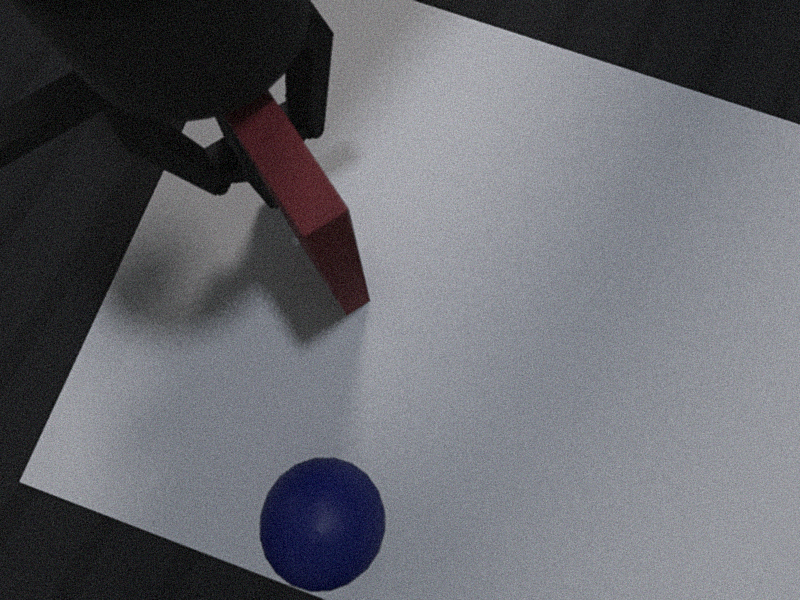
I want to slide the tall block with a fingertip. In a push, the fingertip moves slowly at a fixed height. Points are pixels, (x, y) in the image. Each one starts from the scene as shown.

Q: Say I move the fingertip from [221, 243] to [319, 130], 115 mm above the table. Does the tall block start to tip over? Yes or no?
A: Yes

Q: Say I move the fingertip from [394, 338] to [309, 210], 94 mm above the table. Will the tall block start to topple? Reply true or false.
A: true
